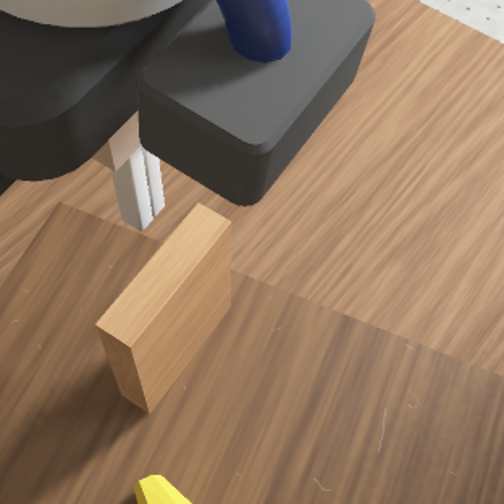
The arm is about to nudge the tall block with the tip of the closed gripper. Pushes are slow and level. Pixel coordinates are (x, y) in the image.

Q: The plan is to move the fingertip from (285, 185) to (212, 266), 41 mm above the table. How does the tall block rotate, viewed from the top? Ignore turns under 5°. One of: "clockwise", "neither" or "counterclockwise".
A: neither
